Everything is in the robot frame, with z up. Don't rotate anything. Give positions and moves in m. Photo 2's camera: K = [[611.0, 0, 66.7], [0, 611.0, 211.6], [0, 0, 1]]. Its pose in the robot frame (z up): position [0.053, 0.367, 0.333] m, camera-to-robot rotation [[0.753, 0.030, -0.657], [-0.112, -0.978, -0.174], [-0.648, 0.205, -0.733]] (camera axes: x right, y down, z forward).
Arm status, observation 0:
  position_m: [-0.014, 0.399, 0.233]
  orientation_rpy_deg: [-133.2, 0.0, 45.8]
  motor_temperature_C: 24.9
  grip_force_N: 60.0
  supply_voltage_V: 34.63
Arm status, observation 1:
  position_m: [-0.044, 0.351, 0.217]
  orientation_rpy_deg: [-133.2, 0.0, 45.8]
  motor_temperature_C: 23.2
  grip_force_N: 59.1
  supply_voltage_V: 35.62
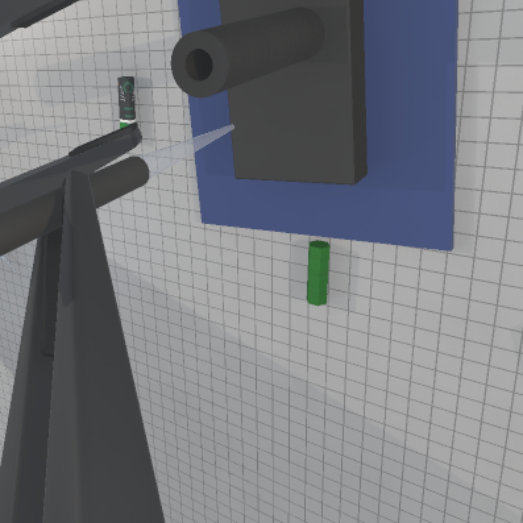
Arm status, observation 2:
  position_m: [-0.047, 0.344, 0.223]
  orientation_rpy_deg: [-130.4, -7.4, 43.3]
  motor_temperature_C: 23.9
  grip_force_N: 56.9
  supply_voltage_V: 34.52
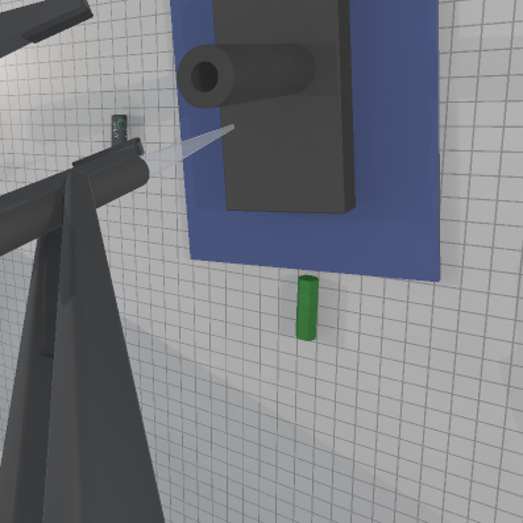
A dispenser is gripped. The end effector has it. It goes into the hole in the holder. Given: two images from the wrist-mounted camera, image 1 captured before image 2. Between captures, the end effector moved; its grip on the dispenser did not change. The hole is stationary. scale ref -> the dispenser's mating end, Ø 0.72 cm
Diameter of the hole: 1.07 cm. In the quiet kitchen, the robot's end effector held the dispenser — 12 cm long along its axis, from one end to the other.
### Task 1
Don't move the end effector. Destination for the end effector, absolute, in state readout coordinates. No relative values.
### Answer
[-0.047, 0.344, 0.223]
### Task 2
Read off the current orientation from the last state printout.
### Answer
[-130.4, -7.4, 43.3]
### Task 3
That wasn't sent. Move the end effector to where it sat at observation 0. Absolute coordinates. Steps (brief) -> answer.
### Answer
Now at [-0.047, 0.344, 0.223]
Move by [0.033, 0.055, 0.010]
x: -0.047 + 0.033 = -0.014
y: 0.344 + 0.055 = 0.399
z: 0.223 + 0.010 = 0.233
Answer: [-0.014, 0.399, 0.233]
